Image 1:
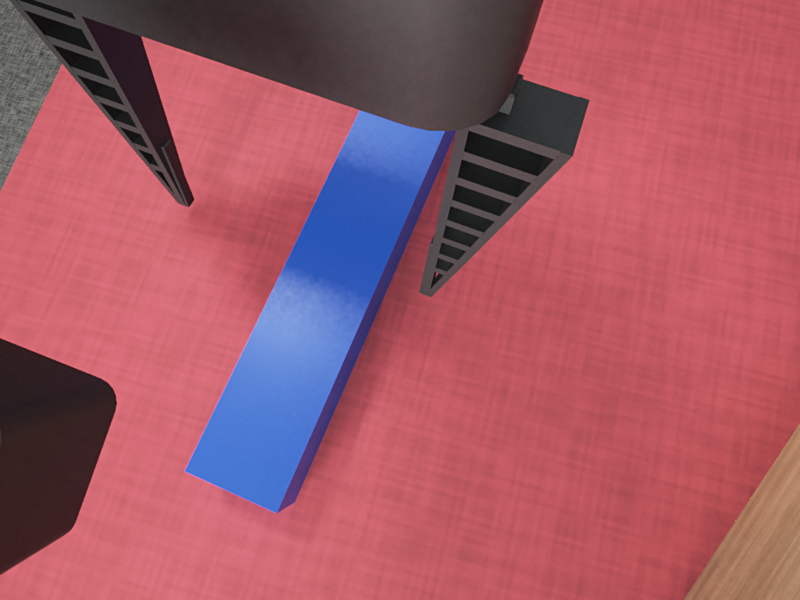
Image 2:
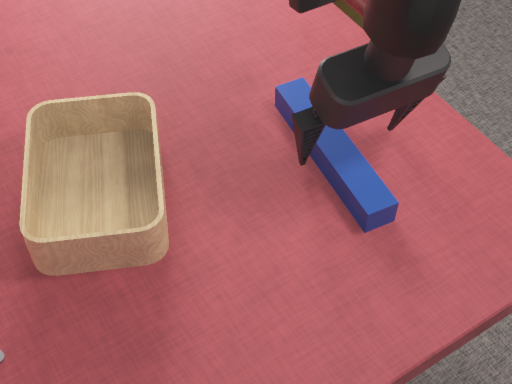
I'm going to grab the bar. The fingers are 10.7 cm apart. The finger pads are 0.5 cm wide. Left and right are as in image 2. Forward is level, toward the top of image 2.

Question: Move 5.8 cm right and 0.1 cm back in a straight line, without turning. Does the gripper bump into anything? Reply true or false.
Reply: true
